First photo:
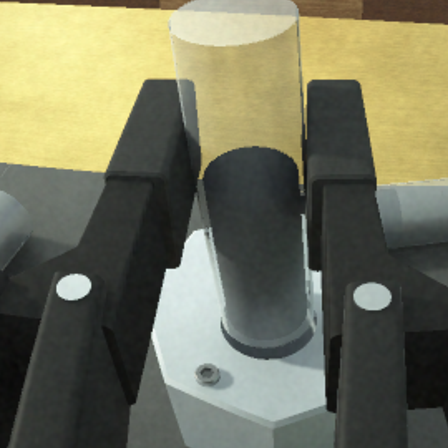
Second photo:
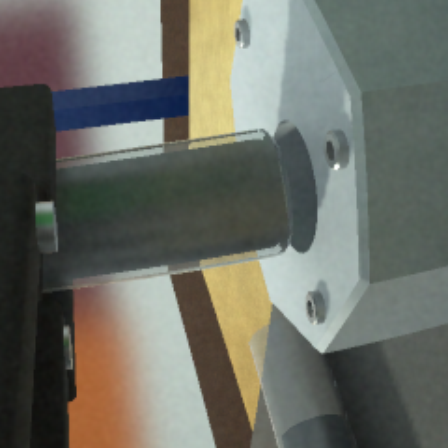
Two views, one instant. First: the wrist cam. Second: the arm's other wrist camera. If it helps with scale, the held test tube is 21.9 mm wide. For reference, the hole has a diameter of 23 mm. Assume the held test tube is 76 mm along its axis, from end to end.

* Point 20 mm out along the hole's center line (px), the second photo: (179, 203)

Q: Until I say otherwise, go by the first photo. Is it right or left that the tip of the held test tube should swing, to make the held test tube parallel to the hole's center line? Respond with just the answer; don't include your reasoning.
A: Left

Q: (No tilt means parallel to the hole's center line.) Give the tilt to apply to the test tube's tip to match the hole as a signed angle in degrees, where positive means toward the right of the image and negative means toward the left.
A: -3°
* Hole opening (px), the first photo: (268, 320)
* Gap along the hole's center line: 3.3 mm

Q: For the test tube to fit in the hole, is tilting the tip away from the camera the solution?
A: Yes

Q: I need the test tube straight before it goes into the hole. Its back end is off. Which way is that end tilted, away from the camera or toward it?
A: Away from the camera.
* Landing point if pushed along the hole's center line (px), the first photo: (268, 321)
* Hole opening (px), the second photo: (292, 186)
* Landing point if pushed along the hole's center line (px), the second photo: (293, 188)
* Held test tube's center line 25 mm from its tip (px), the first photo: (258, 239)

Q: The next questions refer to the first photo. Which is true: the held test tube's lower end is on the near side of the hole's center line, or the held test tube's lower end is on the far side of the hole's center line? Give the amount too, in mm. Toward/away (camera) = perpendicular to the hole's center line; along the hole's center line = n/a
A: 0.4 mm to the near side
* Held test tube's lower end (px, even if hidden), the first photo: (267, 313)
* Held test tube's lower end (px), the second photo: (275, 191)
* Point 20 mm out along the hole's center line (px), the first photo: (265, 267)
